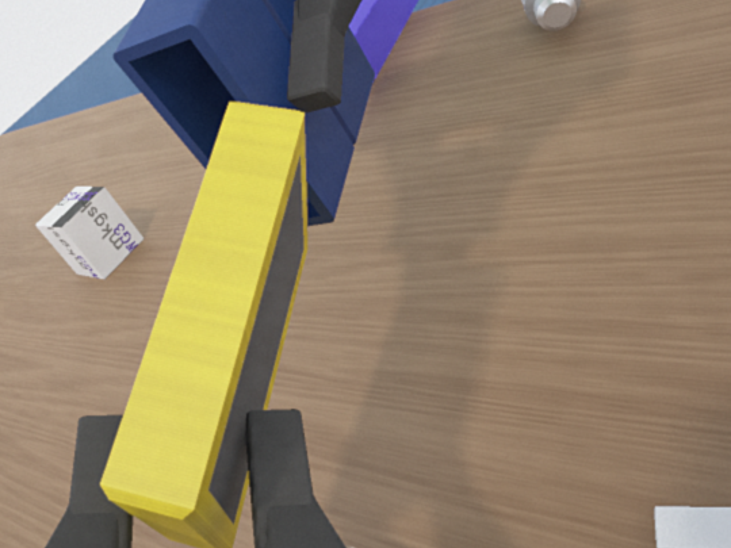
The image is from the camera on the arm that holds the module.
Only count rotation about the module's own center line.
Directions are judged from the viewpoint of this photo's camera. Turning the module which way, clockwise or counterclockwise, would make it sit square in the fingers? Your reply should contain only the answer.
Clockwise

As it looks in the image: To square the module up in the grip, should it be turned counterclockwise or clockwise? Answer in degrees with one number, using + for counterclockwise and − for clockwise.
-9

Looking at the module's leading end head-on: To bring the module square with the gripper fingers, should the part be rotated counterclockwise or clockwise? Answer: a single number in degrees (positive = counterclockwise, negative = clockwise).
+9
